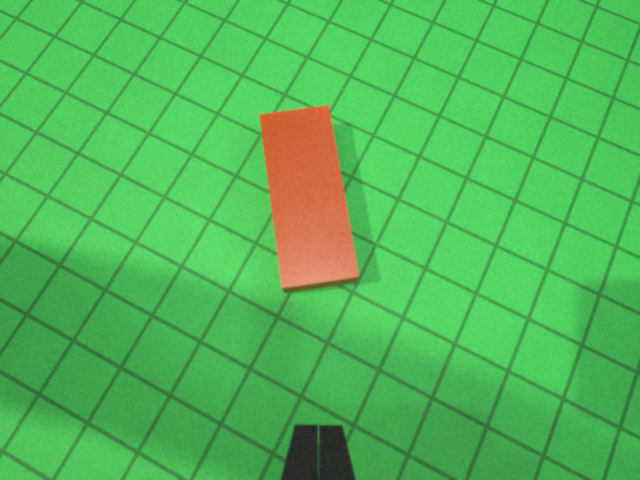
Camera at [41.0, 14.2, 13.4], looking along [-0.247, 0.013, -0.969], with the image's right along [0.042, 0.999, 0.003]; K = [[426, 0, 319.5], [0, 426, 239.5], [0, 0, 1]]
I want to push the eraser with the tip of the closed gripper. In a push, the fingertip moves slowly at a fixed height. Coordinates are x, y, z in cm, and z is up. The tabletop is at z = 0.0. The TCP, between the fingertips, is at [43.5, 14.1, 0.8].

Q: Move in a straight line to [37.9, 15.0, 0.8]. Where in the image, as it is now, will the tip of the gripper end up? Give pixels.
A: [341, 242]

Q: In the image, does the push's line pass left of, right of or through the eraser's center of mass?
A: Right of it

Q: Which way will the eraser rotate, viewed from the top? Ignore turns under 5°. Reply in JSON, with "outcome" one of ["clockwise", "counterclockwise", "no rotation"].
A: {"outcome": "counterclockwise"}
